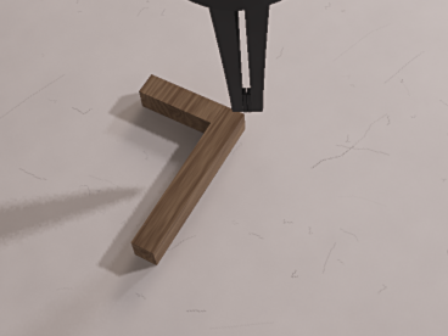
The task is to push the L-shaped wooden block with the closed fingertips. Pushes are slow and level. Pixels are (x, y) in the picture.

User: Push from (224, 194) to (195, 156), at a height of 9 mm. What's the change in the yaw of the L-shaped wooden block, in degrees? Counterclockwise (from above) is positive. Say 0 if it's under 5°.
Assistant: 0
